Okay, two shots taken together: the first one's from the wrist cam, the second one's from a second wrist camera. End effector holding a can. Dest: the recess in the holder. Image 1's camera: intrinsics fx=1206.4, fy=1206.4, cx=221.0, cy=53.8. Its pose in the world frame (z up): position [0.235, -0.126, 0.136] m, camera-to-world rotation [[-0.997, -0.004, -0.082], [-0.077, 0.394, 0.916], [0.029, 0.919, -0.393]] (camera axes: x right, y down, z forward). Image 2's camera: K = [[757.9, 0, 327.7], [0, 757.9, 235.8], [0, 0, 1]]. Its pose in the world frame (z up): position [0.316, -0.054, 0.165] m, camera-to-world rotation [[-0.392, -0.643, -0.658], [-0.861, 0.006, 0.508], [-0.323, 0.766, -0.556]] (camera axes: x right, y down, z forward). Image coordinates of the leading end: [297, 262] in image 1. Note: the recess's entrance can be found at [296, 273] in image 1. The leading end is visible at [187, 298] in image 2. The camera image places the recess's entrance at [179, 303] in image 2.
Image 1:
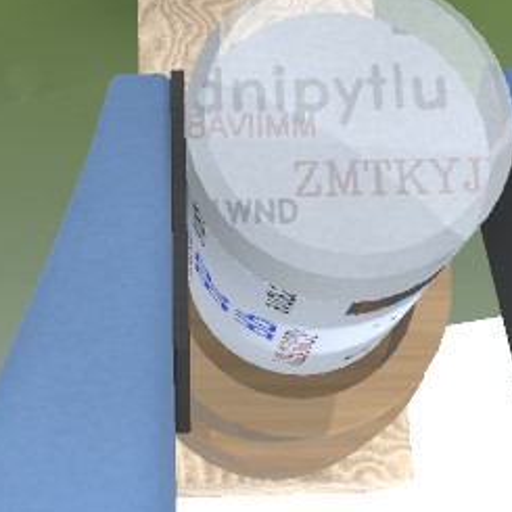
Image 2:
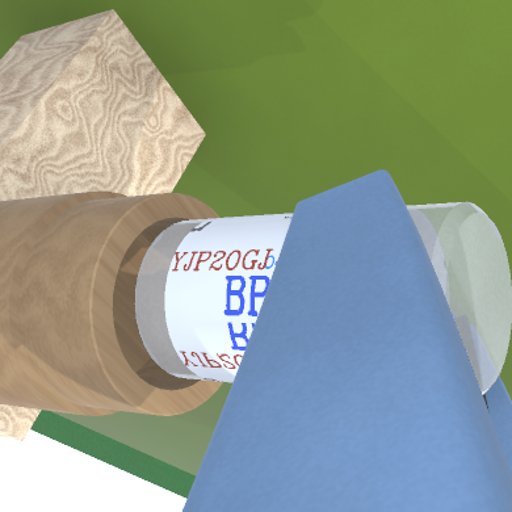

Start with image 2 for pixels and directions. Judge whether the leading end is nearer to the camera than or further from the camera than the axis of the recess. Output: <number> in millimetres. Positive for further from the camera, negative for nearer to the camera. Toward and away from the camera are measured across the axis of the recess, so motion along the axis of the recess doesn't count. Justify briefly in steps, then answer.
Image 2: leading end at [187, 298], recess at [179, 303]
Image 1: leading end at [297, 262], recess at [296, 273]
Let g be the gap along the axis, d the offset away from image 2's camera, and s the offset downward in image 2
s ≈ -1.0 mm
In image 2 it looks 1.8 mm out along the axis: 0.72 g + 0.69 d = 1.8
In image 1 it looks 1.6 mm out along the axis: 0.24 g + 0.83 d - 0.51 s = 1.6
Solving: g = 1.7 mm, d = 0.8 mm
=> 0.8

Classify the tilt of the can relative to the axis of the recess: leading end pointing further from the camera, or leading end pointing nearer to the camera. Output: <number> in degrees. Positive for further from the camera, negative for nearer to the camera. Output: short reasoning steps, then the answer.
Leading end at [187, 298]
50 mm back along its center line: [384, 300]
If it were straight, that would be at [384, 300]
The difference has a component of 0.2 px nearer to the camera
At about 2.56 px/mm, that's 0.2 / 2.56 = 0.1 mm
Its rear end leans asin(0.1 / 50) = 0° that way
=> 0
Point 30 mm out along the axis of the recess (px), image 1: [314, 223]
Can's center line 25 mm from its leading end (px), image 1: [312, 220]
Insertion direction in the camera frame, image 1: [-0.03, 0.39, 0.92]
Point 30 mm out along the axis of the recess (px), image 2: [288, 304]
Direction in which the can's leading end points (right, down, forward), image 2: [-0.84, 0.04, 0.54]
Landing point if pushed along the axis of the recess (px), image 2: [182, 298]
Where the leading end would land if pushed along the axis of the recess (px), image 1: [296, 265]
